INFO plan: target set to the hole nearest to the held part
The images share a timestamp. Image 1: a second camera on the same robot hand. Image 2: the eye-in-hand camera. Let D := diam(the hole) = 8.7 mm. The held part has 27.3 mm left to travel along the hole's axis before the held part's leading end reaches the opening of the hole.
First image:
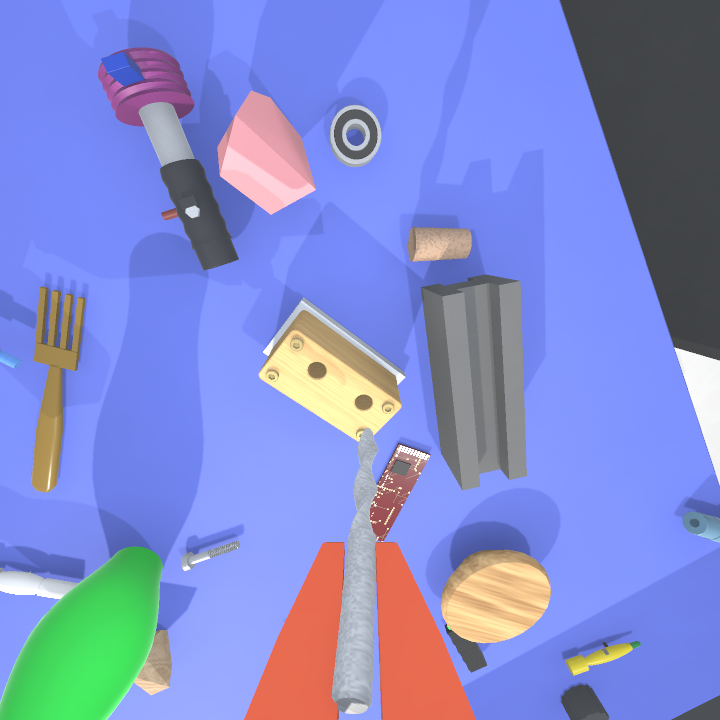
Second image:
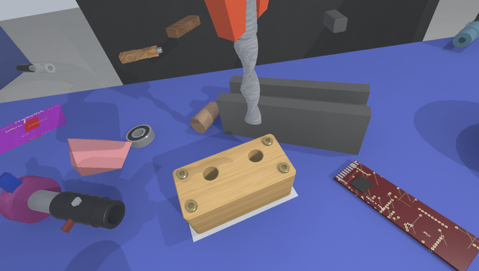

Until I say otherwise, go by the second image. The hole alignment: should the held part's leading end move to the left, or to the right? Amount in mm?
0 mm
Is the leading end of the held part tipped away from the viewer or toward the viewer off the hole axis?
away
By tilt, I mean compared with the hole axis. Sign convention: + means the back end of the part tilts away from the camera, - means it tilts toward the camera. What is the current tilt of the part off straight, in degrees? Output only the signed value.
-3
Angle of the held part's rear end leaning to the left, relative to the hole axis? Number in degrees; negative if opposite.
2
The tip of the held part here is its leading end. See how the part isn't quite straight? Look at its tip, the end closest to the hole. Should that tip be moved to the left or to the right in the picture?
Left
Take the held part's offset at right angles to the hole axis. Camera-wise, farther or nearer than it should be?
Farther
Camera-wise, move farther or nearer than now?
Nearer
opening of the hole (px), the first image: (363,402)
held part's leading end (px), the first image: (369,435)
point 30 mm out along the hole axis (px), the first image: (364,442)
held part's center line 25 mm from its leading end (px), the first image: (366,480)
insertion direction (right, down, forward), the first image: [0.00, -0.43, 0.90]
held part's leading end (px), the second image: (253,121)
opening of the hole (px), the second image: (255,155)
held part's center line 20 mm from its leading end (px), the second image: (250,92)
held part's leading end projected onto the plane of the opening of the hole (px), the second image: (254,151)
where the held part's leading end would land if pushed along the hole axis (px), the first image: (367,400)
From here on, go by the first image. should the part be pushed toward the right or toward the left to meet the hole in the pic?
toward the left
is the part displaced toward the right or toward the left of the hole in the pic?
toward the right
